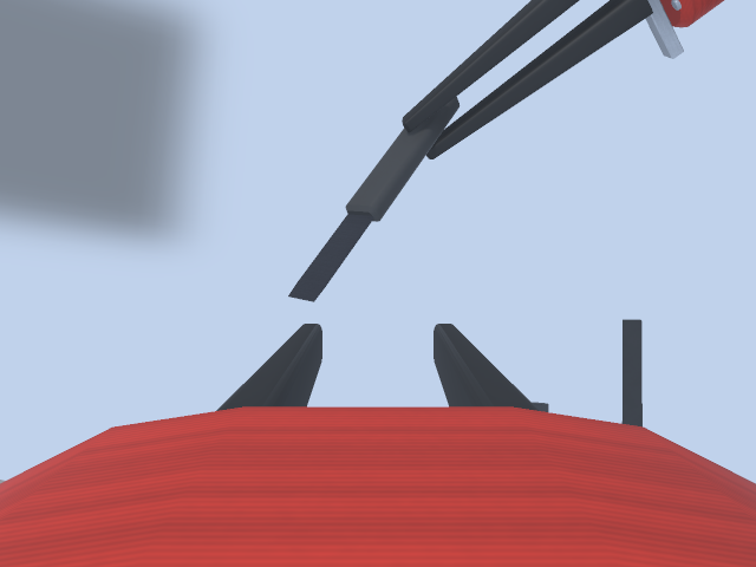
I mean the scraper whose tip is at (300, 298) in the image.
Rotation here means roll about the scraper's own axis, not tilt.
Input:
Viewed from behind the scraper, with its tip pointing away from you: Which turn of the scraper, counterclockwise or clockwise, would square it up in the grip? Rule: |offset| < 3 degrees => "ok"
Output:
clockwise
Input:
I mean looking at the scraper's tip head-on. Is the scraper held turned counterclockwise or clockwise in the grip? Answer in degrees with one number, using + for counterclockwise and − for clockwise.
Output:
-17
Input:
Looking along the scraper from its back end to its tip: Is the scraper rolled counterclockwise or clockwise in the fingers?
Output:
counterclockwise
